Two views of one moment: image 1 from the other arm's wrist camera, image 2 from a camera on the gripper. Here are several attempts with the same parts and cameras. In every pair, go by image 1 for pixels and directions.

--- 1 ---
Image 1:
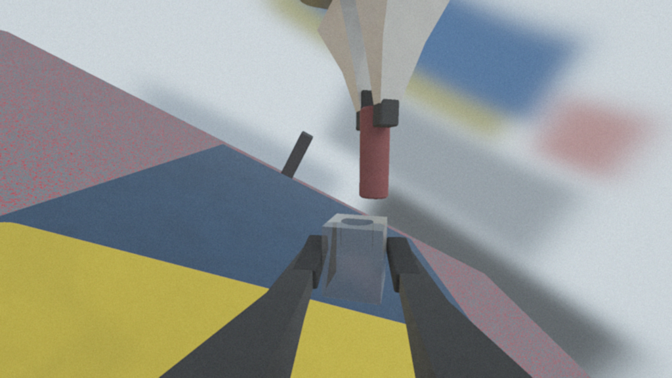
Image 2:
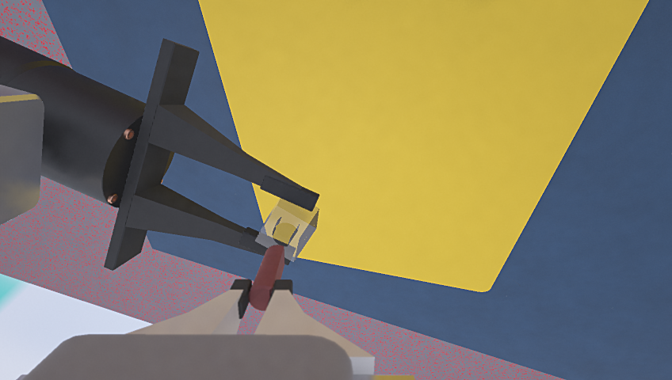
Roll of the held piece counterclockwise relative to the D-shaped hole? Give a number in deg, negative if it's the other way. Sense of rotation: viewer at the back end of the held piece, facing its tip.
31

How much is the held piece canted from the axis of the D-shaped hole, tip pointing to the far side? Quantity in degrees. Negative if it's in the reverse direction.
-1

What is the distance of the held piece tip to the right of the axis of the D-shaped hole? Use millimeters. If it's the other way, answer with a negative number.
6
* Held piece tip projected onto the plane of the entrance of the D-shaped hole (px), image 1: (372, 221)
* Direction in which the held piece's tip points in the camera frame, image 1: [0.00, 0.99, 0.13]

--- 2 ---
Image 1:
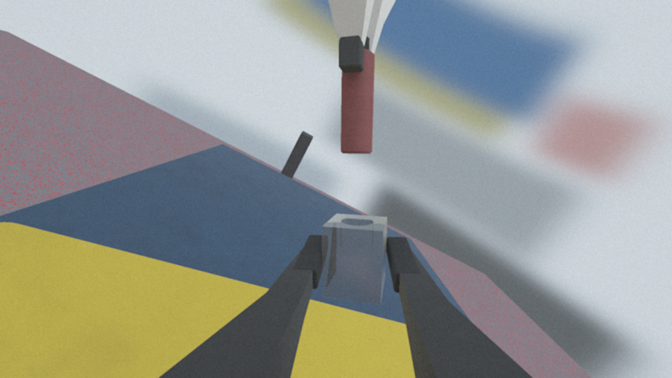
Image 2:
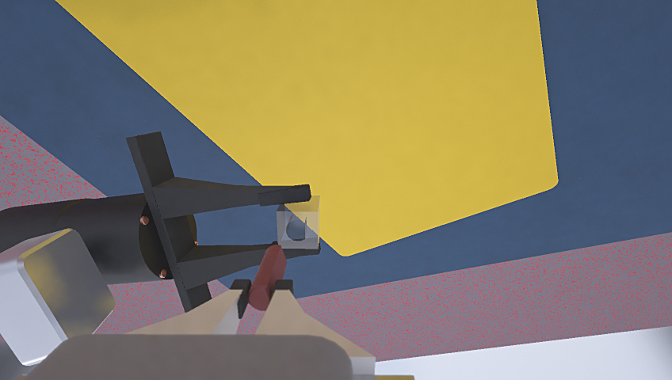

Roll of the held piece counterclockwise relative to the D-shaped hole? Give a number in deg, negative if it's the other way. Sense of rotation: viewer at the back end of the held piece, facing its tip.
16

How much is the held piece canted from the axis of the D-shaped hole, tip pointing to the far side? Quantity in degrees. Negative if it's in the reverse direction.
0

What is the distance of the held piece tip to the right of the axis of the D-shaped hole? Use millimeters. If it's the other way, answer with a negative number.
-1
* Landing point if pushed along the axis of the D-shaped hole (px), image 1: (354, 225)
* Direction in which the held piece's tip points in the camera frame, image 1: [-0.01, 0.99, 0.14]

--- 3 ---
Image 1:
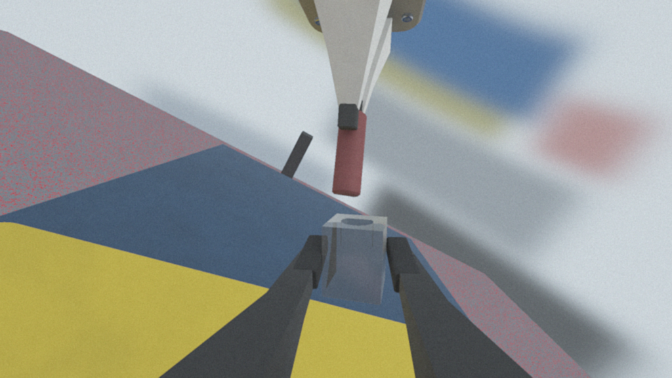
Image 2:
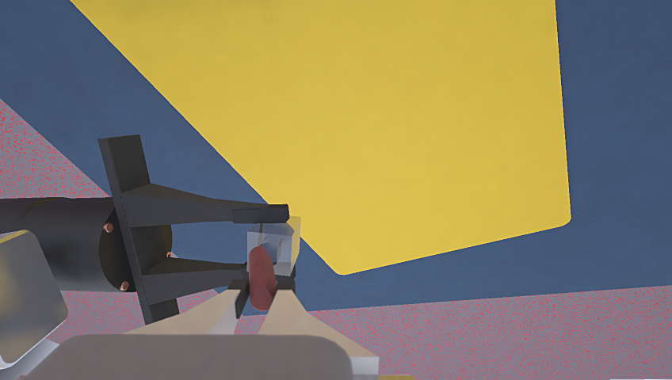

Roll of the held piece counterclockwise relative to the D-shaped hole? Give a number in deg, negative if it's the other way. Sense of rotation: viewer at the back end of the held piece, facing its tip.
32

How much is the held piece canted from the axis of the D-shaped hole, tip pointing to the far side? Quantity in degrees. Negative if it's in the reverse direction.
-19

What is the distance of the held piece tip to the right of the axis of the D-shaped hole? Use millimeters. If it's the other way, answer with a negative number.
-5
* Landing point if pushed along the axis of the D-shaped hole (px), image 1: (345, 221)
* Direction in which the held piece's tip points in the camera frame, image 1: [-0.10, 0.98, -0.18]
